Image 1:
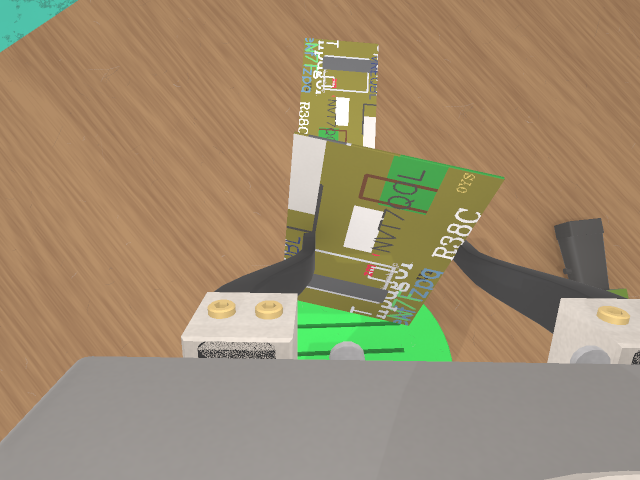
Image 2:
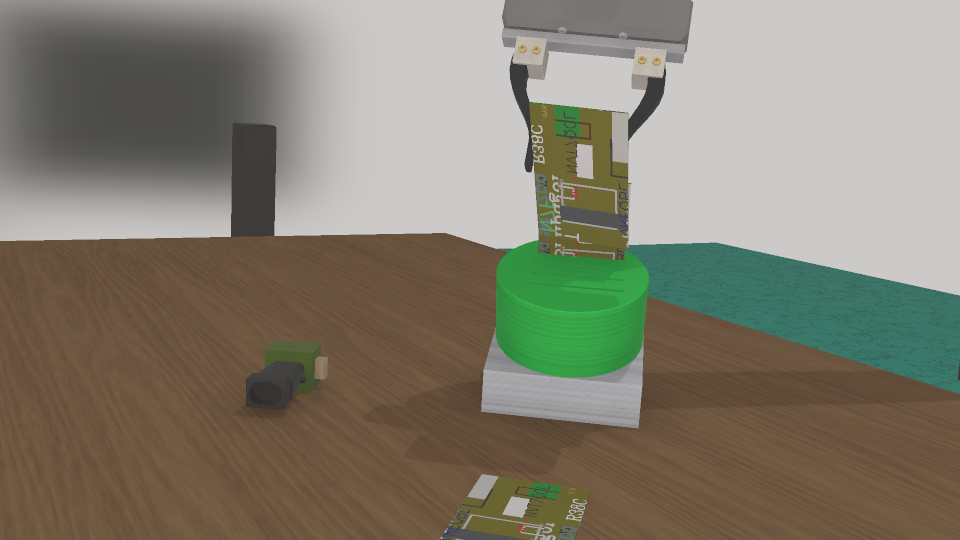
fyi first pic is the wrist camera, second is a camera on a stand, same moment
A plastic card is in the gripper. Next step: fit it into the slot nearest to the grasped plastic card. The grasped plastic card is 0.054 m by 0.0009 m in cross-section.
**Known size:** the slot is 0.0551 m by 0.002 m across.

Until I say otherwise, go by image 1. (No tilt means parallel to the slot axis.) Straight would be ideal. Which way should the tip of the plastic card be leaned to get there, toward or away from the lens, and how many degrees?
Away from the lens, 9°

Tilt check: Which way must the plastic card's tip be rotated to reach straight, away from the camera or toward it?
The tip must be rotated 9° away from the camera.

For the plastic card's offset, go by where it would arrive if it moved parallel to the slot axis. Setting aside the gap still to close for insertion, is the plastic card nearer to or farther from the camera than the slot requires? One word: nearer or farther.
nearer

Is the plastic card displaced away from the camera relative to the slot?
No

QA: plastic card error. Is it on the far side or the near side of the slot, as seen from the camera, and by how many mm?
Near side, 3.0 mm

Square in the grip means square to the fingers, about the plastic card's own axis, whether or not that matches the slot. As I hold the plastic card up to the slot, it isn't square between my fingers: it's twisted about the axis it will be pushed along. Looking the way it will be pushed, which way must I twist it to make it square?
Counterclockwise

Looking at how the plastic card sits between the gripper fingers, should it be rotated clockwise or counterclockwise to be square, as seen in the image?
Counterclockwise

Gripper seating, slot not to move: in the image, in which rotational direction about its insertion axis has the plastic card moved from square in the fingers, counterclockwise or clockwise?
Clockwise

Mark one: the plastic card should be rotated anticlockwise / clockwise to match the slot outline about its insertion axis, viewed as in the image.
anticlockwise

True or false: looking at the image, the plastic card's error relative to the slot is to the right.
False

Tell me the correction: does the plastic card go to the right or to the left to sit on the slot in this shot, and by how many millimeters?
To the right, 1.2 millimeters
